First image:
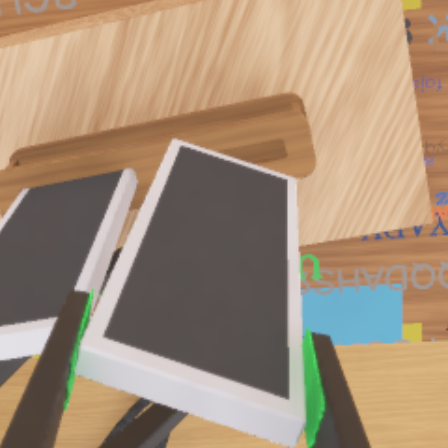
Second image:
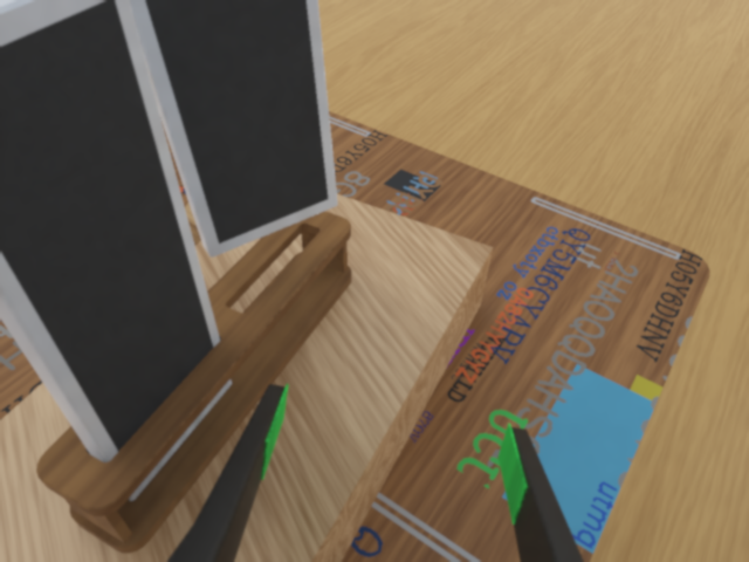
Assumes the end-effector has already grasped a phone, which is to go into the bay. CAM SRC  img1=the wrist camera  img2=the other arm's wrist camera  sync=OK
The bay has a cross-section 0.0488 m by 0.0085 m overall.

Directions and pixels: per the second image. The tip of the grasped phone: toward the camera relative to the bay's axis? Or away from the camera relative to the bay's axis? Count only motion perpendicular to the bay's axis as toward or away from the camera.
Away
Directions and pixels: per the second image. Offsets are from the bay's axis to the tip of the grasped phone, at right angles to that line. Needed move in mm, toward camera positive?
4.3 mm
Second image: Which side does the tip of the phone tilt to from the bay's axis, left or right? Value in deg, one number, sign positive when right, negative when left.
2.9
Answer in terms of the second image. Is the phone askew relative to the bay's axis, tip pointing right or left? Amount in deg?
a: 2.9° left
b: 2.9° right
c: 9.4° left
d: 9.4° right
b
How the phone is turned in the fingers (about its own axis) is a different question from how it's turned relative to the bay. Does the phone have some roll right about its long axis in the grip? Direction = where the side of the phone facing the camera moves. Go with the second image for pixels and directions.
No
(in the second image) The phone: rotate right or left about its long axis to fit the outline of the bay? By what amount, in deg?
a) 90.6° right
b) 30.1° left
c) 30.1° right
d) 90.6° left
c
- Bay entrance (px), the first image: [223, 160]
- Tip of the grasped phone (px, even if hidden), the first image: [231, 166]
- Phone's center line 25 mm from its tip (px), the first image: [226, 192]
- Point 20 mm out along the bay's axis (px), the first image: [222, 179]
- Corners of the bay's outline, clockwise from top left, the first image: [160, 162], [283, 137], [287, 158], [165, 181]
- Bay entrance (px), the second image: [276, 264]
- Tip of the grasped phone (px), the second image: [273, 225]
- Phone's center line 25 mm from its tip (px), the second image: [260, 165]
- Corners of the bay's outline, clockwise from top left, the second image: [303, 222], [322, 229], [244, 314], [223, 305]
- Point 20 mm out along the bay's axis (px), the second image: [269, 221]
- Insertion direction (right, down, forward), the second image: [-0.02, 0.70, 0.71]
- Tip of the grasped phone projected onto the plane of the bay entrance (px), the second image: [277, 256]
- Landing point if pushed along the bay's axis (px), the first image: [232, 153]
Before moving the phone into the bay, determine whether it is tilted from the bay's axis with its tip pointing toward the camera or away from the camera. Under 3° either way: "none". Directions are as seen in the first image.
none
